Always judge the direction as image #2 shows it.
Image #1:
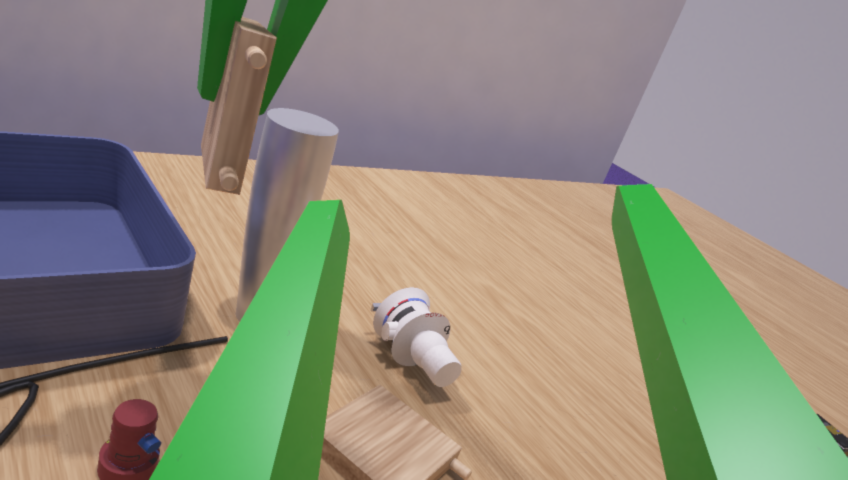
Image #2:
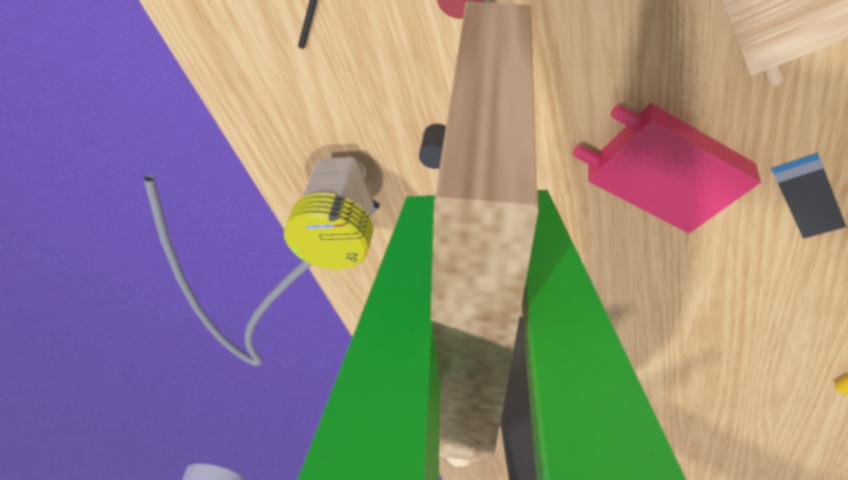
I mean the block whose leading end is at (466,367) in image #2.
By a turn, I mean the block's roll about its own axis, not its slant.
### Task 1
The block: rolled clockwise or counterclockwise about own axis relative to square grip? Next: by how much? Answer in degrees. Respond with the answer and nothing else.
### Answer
Clockwise, 4°
